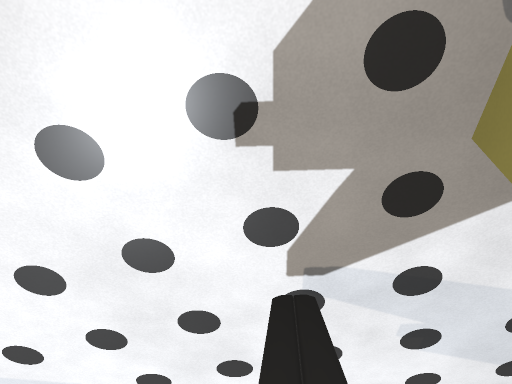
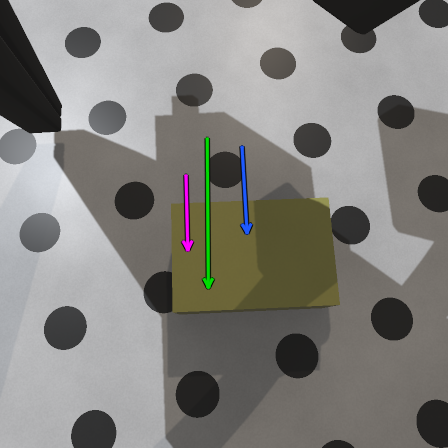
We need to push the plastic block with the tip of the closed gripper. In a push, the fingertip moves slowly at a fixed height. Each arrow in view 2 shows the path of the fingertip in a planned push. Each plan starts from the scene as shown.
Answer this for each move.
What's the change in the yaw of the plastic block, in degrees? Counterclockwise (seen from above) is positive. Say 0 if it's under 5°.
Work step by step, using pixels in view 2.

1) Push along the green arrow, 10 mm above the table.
Center of mass: (250, 258)
Path: (207, 138) to (208, 287)
Looking along the push, its line passes 18 mm right of the center of mass.
Pushing on the right turns it counterclockwise.
Answer: 51

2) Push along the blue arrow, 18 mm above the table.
Center of mass: (250, 258)
Path: (242, 147) to (247, 232)
Looking along the push, its line passes 1 mm right of the center of mass.
That leaves almost no lever to turn it.
Answer: 0
